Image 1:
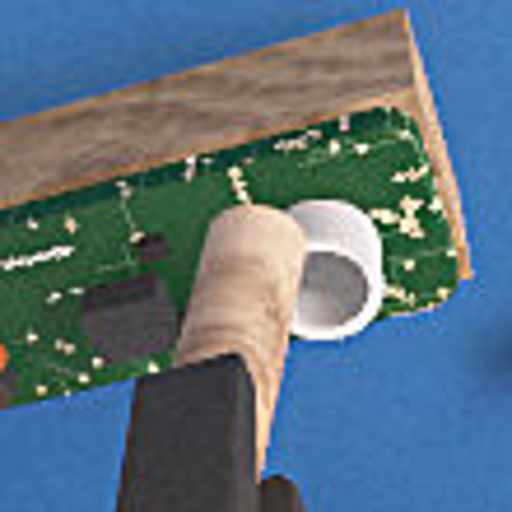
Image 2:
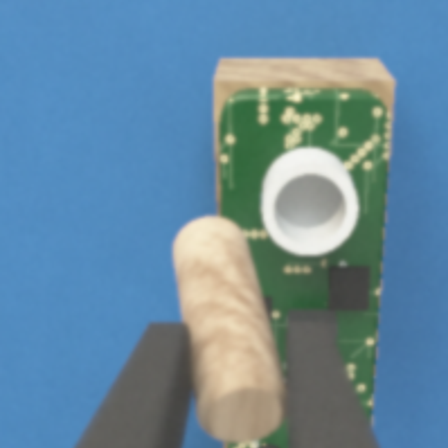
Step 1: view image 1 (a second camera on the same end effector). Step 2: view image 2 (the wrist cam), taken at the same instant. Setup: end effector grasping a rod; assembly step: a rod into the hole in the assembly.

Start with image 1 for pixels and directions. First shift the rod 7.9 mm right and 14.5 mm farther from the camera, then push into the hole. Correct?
Not yet. Tilt the rod's tail end 8° right and 12° closer to the camera, pivoting on its leading end. Then make that move, and push it straight in.
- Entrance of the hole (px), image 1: [322, 290]
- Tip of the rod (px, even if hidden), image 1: [259, 232]
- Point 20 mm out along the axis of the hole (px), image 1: [323, 386]
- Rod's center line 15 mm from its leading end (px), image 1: [237, 325]
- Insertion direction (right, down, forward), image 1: [0.05, -0.53, 0.85]
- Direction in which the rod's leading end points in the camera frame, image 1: [0.18, -0.69, 0.70]
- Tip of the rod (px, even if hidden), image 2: [209, 245]
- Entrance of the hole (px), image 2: [310, 209]
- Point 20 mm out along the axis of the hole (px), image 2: [316, 251]
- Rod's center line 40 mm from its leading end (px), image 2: [244, 412]
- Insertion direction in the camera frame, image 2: [0.00, -0.47, 0.88]
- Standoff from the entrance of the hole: 9.4 mm
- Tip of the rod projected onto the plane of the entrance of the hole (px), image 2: [212, 227]
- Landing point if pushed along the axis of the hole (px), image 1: [261, 192]
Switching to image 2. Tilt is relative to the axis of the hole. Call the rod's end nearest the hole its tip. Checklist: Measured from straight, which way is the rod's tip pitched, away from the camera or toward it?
The tip is pitched 11° toward the camera.
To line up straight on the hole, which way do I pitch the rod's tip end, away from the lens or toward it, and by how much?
Away from the lens, 11°
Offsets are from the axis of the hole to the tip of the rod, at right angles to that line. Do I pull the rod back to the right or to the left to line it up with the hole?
right
